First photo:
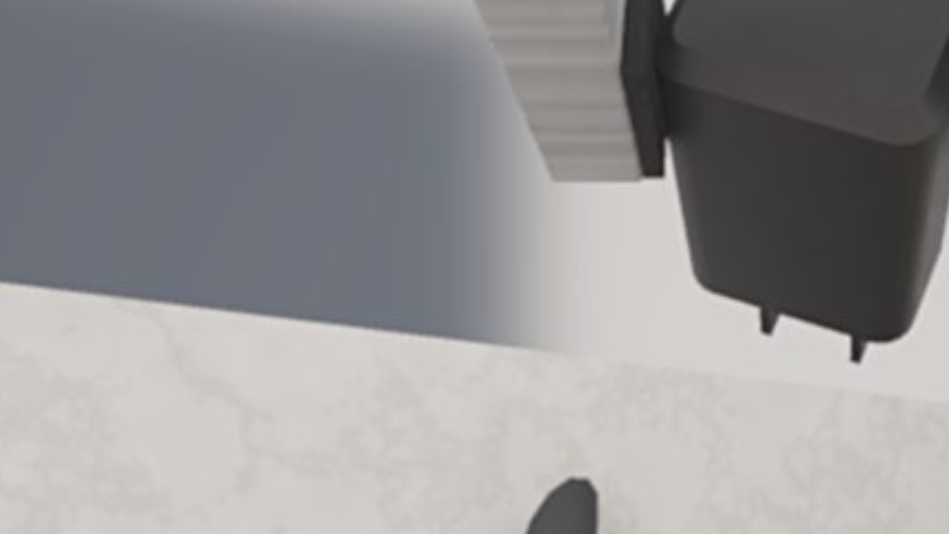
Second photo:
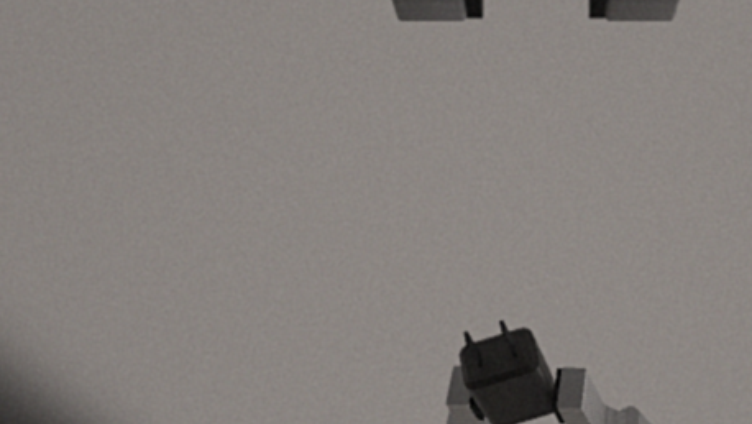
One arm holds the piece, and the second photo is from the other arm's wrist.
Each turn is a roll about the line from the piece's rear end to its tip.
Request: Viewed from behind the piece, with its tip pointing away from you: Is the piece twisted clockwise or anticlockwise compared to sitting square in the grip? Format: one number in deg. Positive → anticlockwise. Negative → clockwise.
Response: -20

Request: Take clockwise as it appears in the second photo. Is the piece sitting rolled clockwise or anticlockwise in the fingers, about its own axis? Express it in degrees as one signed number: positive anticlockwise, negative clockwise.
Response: 20

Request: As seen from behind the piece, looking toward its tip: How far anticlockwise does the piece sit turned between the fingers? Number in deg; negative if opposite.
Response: -20
